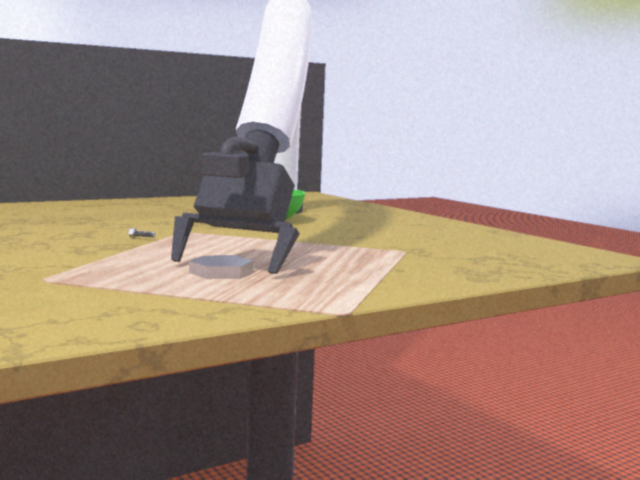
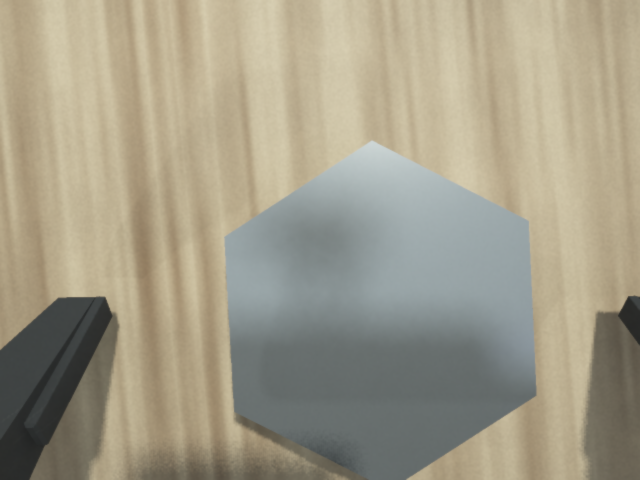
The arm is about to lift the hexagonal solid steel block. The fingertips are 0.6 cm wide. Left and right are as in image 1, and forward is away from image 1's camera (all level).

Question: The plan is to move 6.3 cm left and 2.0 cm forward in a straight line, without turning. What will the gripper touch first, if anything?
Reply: The hexagonal solid steel block
